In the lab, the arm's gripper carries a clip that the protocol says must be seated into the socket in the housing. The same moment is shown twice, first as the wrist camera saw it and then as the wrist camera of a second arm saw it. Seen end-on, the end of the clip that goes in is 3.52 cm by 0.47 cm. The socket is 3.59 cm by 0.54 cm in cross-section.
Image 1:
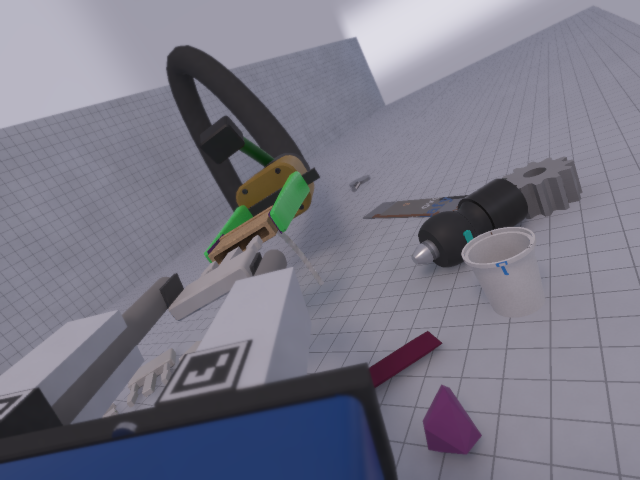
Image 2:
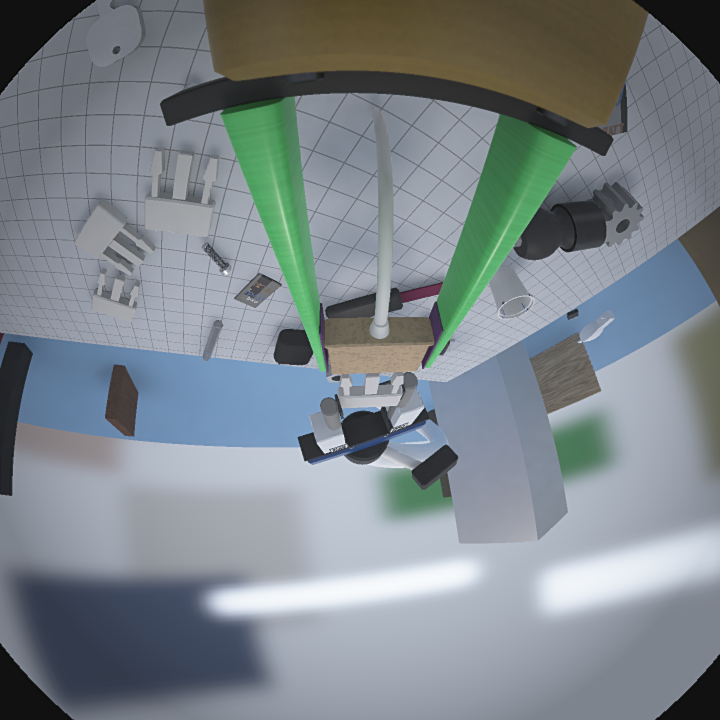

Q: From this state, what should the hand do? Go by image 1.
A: It's lined up and straight, so push it straight in.

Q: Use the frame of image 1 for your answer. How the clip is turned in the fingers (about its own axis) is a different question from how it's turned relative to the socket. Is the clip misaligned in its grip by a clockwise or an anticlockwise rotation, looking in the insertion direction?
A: Anticlockwise
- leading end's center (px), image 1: (236, 252)
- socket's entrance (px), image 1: (241, 245)
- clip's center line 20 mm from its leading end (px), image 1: (226, 267)
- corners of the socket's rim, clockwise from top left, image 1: (213, 257), (264, 225), (270, 234), (218, 264)
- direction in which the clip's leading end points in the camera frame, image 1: [0.03, -0.33, 0.94]
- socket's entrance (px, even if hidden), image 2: (374, 363)
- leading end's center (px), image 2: (372, 373)
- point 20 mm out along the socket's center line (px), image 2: (371, 379)
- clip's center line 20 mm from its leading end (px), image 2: (370, 387)
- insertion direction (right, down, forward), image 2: [0.03, -0.42, -0.91]
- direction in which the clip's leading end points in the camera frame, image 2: [0.03, -0.42, -0.91]
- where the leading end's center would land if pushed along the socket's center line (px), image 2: (374, 363)
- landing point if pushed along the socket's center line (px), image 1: (241, 245)

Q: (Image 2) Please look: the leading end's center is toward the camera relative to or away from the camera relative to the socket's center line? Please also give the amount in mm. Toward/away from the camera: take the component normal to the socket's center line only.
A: 0.0 mm
